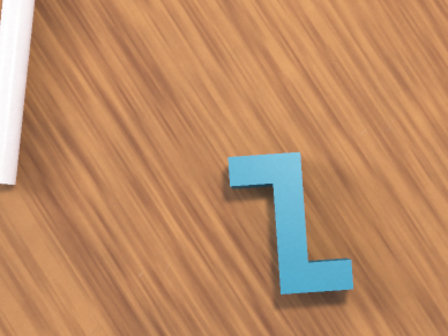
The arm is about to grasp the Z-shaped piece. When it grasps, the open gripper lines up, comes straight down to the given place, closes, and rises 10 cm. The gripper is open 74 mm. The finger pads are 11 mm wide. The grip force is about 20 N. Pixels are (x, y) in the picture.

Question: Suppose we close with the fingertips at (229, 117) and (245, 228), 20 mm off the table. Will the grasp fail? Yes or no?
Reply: No
